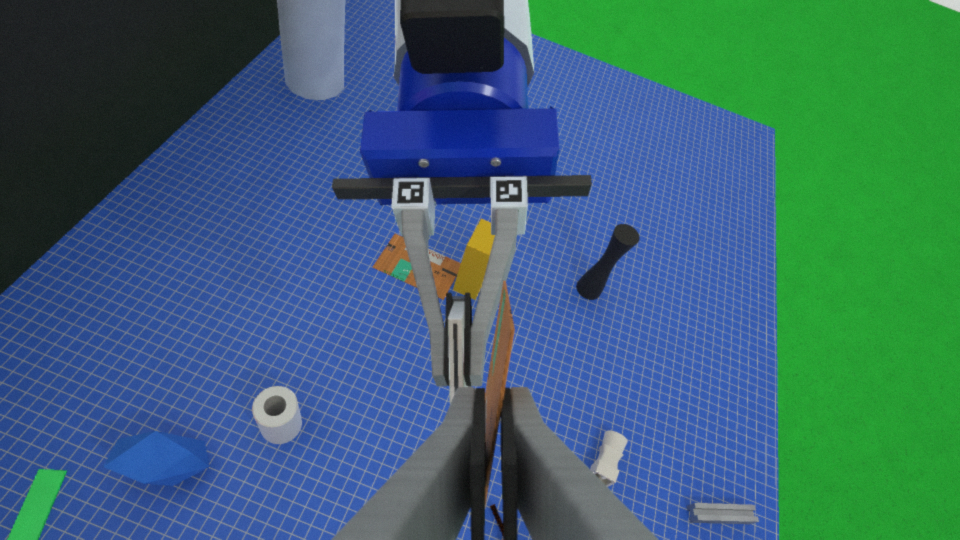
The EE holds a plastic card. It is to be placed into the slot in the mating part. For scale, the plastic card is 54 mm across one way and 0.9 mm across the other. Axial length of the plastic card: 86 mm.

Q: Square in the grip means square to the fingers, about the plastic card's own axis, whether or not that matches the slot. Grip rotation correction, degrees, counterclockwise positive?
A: +9°
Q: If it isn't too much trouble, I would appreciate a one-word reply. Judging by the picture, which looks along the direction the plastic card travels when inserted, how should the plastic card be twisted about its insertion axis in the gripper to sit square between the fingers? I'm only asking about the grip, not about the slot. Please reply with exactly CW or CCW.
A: CCW
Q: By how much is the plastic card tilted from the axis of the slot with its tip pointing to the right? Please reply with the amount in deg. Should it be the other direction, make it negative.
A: 0
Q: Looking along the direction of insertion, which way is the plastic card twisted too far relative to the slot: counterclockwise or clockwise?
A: clockwise
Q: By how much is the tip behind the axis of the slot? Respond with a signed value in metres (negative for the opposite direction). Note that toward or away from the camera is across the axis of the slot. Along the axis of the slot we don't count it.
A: -0.0201
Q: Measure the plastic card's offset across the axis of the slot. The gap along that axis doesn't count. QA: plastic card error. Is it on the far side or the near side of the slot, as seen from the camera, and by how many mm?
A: Near side, 20.1 mm
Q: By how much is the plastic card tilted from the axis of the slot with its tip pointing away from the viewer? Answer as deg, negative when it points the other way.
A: 1
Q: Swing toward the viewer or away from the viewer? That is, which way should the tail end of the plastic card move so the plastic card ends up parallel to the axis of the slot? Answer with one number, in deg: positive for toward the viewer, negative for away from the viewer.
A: -1
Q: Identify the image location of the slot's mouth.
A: [456, 389]
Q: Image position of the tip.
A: [493, 348]
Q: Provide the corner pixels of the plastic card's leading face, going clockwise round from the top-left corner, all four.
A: [502, 283], [505, 284], [484, 411], [482, 410]
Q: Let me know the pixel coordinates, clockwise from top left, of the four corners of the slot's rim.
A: [452, 325], [457, 325], [459, 451], [455, 451]
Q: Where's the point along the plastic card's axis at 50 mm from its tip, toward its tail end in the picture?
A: [493, 391]
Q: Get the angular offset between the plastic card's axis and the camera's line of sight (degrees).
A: 15 degrees
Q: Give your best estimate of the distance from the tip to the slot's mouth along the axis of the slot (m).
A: 0.0051 m
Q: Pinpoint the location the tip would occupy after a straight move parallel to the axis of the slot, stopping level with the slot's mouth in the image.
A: [493, 344]
